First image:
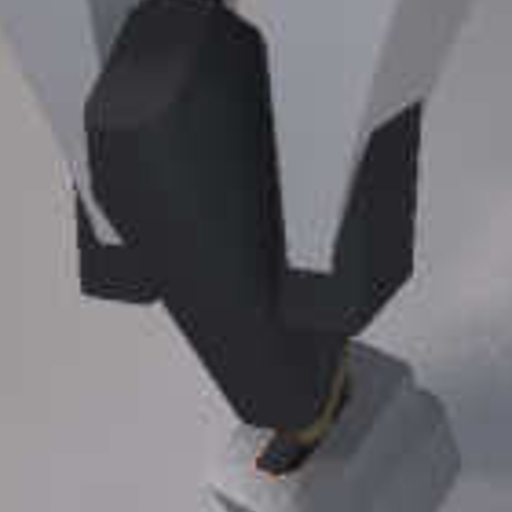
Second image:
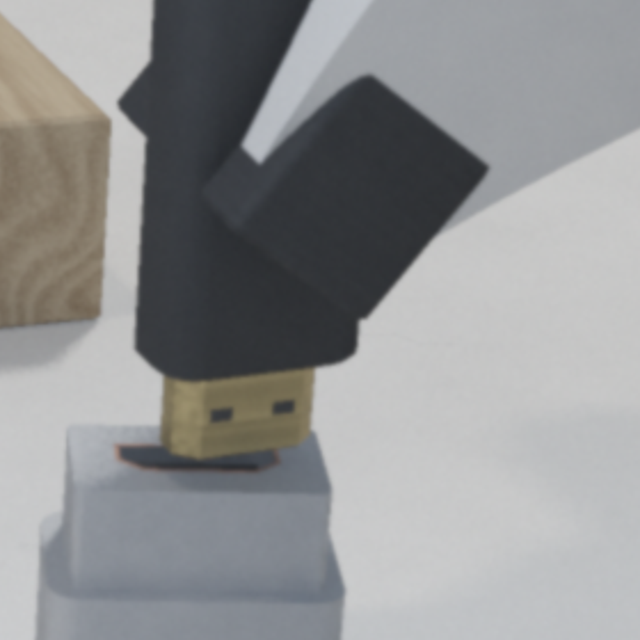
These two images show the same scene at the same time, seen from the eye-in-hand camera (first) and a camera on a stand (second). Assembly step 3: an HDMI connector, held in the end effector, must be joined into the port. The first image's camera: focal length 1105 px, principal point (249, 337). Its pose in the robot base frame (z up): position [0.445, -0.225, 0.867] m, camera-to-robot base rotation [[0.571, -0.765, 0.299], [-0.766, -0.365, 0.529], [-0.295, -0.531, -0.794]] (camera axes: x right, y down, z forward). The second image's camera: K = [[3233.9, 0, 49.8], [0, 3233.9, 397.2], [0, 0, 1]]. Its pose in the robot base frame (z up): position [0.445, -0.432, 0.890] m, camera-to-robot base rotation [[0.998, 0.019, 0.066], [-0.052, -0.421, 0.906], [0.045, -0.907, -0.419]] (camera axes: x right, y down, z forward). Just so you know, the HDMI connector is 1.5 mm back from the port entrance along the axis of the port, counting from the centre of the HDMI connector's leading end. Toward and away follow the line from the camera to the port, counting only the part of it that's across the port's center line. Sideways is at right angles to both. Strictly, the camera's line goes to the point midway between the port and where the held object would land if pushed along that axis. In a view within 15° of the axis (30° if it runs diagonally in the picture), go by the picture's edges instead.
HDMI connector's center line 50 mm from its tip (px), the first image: (152, 62)
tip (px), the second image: (239, 444)
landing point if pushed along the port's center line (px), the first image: (324, 396)
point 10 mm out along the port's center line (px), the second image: (205, 358)
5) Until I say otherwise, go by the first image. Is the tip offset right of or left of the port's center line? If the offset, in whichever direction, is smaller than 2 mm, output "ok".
right
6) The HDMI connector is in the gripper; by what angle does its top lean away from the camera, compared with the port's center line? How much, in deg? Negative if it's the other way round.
0
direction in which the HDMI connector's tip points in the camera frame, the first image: [0.31, 0.53, 0.79]
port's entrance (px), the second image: (197, 458)
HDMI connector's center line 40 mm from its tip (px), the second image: (269, 23)
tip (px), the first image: (321, 390)
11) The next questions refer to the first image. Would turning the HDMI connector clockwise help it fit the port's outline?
Yes.
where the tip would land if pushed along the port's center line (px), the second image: (238, 458)
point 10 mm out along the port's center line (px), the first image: (282, 377)
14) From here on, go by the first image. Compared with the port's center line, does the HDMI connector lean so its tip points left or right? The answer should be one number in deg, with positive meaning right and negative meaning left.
1
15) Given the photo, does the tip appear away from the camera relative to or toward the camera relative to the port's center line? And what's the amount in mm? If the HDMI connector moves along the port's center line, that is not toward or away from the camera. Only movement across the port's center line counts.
away, 2.0 mm
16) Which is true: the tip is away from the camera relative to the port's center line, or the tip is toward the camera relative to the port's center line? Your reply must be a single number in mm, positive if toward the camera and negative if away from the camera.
-2.0
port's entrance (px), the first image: (307, 423)
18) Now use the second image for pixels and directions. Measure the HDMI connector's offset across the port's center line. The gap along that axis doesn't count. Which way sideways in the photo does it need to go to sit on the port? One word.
left
